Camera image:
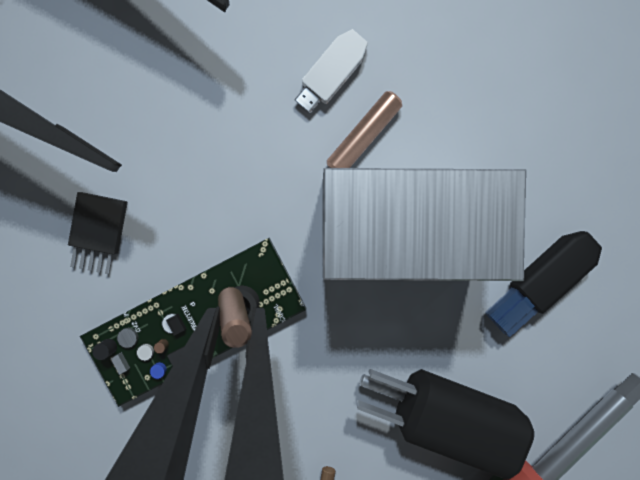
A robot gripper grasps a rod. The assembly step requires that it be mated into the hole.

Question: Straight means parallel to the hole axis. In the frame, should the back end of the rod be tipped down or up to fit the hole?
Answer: up
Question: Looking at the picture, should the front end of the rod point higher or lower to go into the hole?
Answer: lower
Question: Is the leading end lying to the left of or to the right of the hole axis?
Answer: Left
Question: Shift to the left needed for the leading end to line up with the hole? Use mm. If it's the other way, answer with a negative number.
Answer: -2.2
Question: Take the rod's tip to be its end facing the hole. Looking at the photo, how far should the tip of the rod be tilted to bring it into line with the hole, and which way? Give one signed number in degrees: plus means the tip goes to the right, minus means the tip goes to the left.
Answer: 12°
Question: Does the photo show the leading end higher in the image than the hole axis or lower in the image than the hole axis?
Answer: Higher
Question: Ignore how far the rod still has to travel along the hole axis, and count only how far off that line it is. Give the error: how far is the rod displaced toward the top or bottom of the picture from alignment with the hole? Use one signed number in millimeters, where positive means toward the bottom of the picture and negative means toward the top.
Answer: -4.1 mm
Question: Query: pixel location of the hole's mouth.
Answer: (238, 307)
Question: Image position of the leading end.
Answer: (230, 298)
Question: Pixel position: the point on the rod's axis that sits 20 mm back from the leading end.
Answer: (233, 316)
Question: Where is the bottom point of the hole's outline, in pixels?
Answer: (238, 319)
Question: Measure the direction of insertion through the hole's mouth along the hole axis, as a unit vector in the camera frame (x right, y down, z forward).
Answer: [0.00, -0.05, 1.00]
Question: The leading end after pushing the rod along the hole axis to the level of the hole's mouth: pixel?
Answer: (232, 296)
